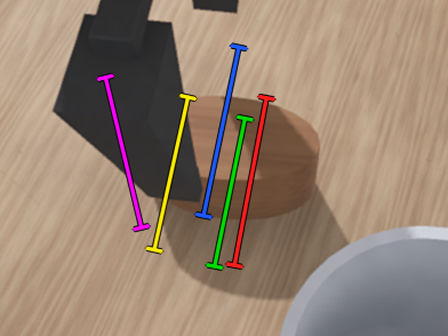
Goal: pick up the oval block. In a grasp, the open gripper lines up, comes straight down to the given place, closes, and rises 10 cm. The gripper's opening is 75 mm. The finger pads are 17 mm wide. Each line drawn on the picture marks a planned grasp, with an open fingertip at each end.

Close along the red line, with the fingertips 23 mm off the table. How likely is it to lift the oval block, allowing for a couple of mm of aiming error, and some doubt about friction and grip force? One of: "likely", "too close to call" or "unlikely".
likely
